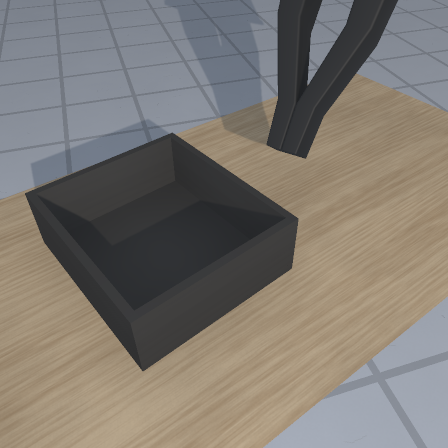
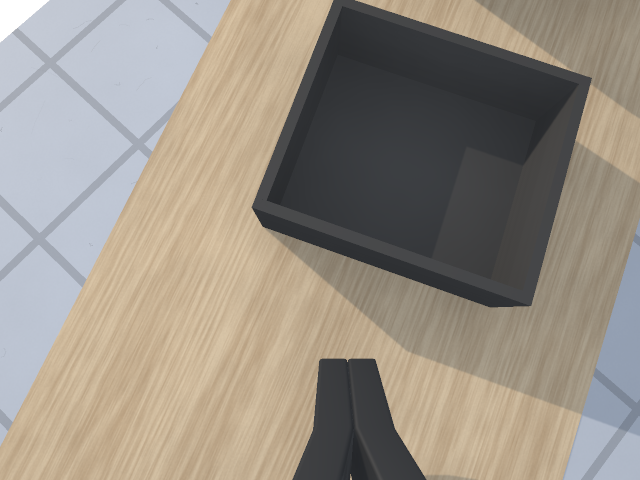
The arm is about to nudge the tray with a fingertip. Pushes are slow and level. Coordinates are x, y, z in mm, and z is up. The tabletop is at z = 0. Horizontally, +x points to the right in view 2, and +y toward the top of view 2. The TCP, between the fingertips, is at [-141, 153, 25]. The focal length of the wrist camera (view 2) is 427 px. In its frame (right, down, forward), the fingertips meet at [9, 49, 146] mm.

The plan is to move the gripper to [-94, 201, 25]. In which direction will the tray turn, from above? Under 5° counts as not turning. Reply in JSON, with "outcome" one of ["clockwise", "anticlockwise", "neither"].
{"outcome": "anticlockwise"}
